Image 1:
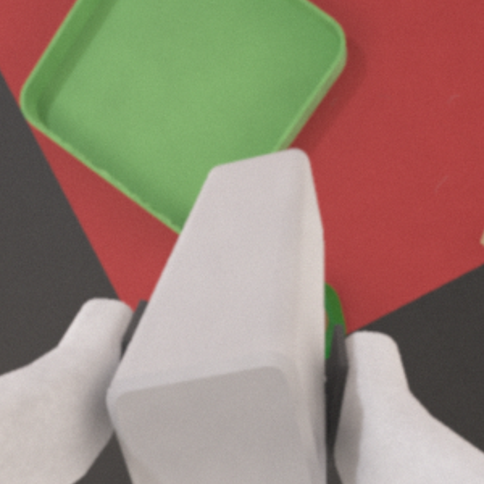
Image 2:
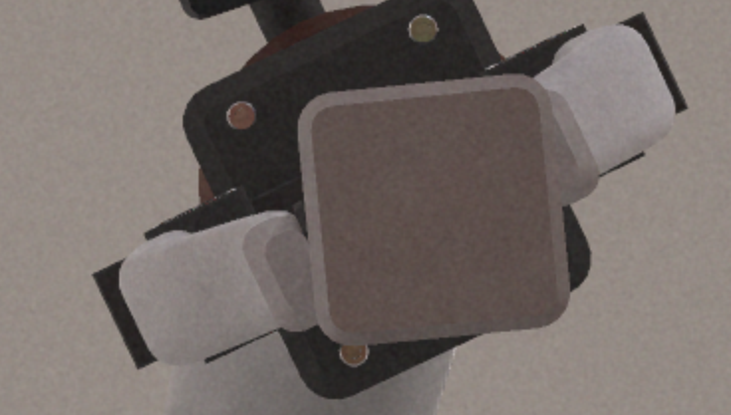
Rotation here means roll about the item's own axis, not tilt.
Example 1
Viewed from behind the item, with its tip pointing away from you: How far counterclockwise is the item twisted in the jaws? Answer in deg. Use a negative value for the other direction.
20
